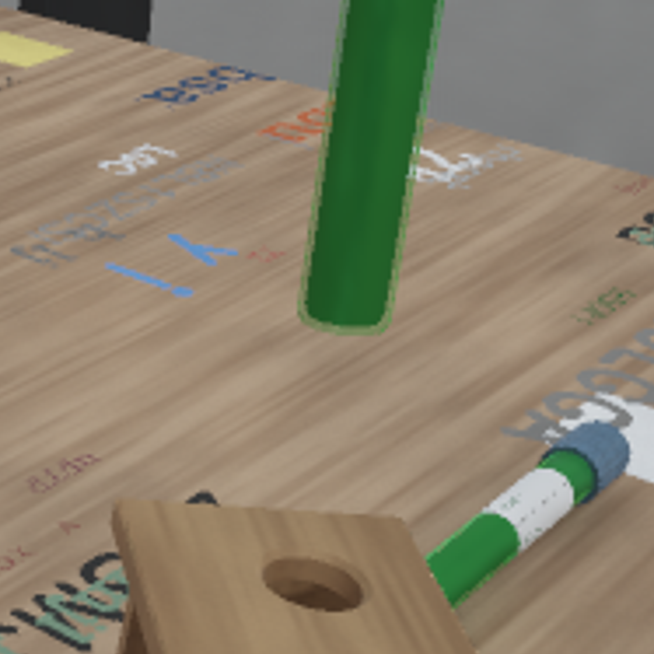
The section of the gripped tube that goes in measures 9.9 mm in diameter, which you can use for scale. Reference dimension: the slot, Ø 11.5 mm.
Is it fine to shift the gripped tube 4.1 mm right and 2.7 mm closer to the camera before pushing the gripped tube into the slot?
No. Tilt the gripped tube's back end 5° right and 6° closer to the camera, pivoting on its leading end. Then make that move, and guide it straight in.

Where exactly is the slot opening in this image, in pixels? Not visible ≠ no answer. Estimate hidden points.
(314, 578)

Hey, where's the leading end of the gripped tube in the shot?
(342, 323)

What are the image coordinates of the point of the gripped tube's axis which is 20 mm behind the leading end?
(371, 137)

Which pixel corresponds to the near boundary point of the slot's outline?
(307, 603)

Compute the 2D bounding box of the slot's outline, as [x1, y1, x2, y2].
[264, 551, 364, 607]

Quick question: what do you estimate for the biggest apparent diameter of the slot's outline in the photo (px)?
104

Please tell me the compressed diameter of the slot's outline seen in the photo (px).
51

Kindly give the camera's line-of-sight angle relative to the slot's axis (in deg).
60

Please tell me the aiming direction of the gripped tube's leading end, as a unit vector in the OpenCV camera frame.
[-0.05, 0.92, 0.38]

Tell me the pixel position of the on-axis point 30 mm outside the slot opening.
(378, 341)

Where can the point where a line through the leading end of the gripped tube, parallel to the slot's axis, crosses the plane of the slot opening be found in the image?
(282, 558)

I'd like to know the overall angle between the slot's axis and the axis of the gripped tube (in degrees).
8

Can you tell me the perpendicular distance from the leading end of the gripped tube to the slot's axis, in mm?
4.9
